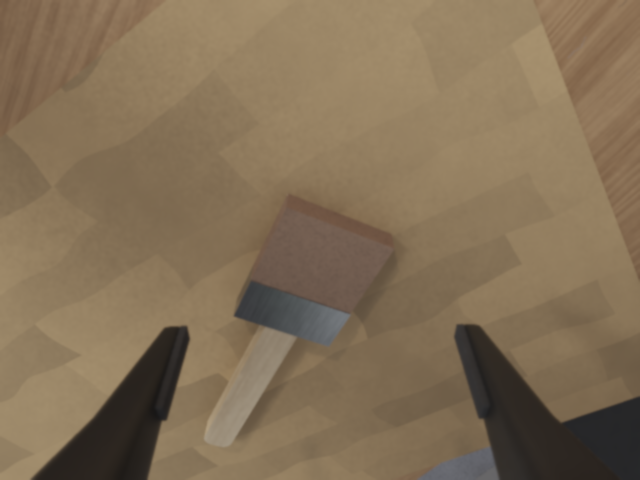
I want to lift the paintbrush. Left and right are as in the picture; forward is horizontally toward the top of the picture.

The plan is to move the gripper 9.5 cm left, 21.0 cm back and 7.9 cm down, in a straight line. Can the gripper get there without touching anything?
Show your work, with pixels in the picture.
Path of the gripper's tip: (321, 330) to (181, 463)
Height above the table: 8.8 cm to 0.9 cm
Nothing is in the way.
Answer: Yes

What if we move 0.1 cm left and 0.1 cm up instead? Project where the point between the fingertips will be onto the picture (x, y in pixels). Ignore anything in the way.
(320, 334)
